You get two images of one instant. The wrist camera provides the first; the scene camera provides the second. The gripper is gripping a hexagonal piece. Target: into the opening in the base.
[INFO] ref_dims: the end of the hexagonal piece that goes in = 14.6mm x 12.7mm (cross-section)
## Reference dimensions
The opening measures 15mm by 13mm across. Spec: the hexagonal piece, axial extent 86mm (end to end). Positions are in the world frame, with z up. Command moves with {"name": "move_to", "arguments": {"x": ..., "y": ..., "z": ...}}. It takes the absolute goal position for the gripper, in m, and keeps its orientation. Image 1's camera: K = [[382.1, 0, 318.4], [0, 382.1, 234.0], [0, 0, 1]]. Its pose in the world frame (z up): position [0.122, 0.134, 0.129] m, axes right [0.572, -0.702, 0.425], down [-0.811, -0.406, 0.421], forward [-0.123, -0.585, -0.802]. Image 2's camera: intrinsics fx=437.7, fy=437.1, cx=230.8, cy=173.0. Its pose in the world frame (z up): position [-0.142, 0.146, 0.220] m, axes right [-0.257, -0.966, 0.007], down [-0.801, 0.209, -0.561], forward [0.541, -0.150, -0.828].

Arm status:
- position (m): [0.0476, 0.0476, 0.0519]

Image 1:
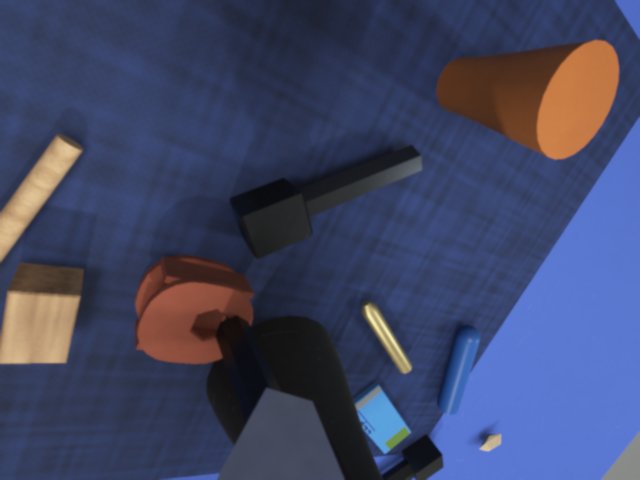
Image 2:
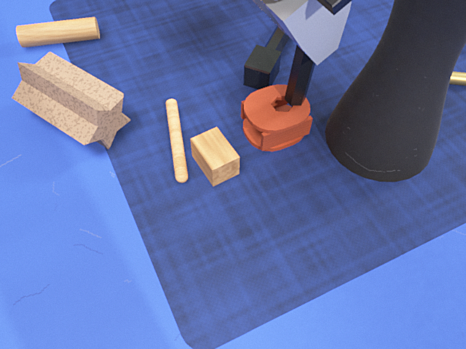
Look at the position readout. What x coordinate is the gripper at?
0.0476
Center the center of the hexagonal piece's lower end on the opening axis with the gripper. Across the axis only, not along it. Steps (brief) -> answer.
Now at [0.0476, 0.0476, 0.0519]
Move by [-0.0016, 0.0095, 0.0000]
x: 0.0476 - 0.0016 = 0.0460
y: 0.0476 + 0.0095 = 0.0571
z: 0.0519 + 0.0000 = 0.0519
Answer: {"name": "move_to", "arguments": {"x": 0.0460, "y": 0.0571, "z": 0.0519}}
